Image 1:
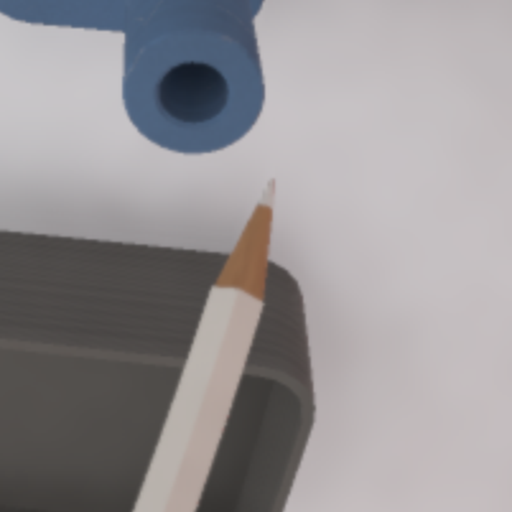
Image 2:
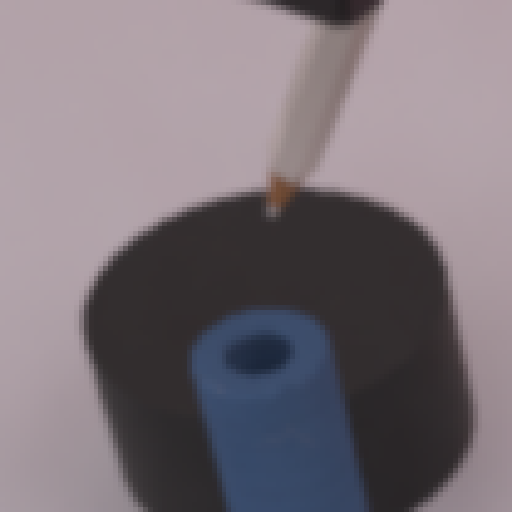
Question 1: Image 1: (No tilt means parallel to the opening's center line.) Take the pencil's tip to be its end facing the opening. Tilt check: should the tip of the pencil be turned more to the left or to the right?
left
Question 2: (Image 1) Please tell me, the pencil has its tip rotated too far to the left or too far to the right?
Too far to the right.
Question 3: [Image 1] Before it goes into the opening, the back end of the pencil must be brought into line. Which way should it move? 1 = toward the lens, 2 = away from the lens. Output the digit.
1
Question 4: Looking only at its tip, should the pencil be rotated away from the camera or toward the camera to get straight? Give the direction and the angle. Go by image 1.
Away from the camera, 26°
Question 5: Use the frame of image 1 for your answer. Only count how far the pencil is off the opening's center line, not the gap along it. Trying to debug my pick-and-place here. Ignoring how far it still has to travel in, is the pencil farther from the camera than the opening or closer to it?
Farther
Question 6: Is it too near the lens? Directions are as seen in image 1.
No
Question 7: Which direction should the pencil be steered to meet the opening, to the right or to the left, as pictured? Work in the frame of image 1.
It should be steered to the left.
